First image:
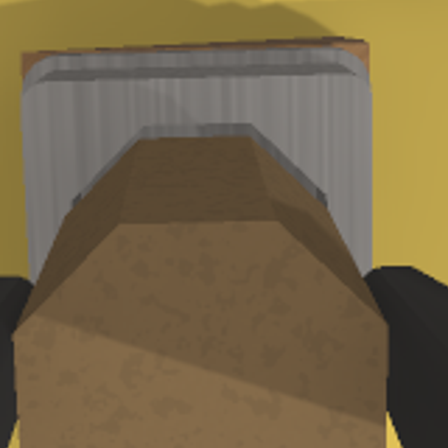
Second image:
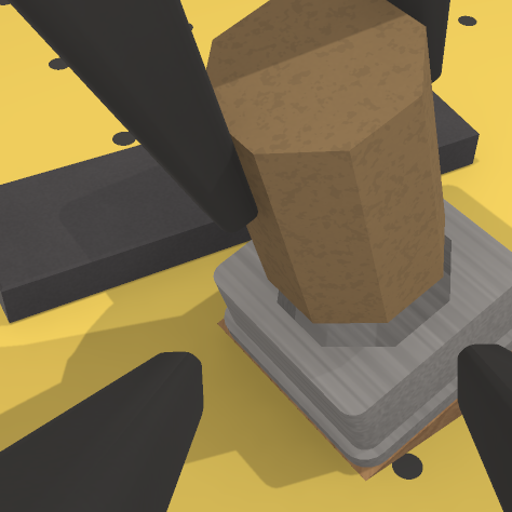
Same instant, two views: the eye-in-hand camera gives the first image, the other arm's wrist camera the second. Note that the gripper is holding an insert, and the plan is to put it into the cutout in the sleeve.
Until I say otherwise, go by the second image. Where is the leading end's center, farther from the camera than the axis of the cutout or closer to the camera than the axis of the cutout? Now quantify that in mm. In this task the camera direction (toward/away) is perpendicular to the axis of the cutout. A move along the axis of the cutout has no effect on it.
0.2 mm closer

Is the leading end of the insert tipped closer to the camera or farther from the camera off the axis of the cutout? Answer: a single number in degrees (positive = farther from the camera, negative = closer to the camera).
0

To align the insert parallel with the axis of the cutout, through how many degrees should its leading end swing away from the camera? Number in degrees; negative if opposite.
0

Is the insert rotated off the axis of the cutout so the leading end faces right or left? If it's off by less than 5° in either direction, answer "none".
none

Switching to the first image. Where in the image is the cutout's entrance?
(200, 249)

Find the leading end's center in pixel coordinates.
(197, 265)

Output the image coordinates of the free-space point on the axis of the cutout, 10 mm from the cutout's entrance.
(200, 268)

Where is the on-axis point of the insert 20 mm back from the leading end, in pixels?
(199, 311)

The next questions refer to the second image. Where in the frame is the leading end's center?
(356, 247)

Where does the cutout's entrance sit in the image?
(364, 271)

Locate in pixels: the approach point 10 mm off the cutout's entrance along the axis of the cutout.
(357, 242)

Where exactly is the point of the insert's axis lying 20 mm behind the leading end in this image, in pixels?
(340, 182)

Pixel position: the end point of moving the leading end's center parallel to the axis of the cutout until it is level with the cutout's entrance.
(362, 272)

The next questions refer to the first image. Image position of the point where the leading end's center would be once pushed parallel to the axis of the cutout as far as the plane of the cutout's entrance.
(197, 249)
